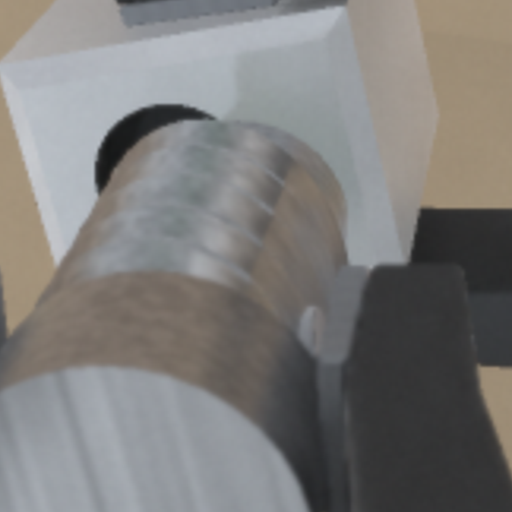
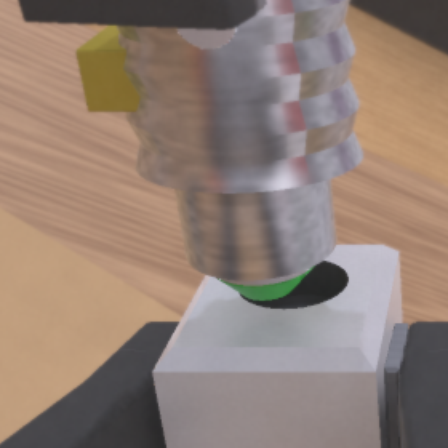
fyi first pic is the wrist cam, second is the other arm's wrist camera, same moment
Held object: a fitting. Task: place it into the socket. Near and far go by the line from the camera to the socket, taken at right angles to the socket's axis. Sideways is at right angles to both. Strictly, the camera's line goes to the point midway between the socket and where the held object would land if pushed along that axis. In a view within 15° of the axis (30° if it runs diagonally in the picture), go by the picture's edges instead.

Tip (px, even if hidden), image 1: [254, 194]
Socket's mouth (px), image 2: [293, 282]
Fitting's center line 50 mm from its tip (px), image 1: [156, 442]

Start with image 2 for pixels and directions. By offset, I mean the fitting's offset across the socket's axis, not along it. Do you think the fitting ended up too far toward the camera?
Yes

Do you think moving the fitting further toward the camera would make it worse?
Yes
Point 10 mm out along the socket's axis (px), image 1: [153, 217]
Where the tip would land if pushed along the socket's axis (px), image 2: [270, 310]
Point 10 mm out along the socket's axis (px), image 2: [286, 217]
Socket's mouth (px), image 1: [174, 179]
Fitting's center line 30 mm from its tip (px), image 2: [238, 66]
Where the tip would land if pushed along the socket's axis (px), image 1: [259, 182]
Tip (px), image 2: [267, 288]
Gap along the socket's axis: 3.4 mm

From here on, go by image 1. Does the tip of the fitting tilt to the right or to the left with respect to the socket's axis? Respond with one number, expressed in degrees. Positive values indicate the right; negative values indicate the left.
-1
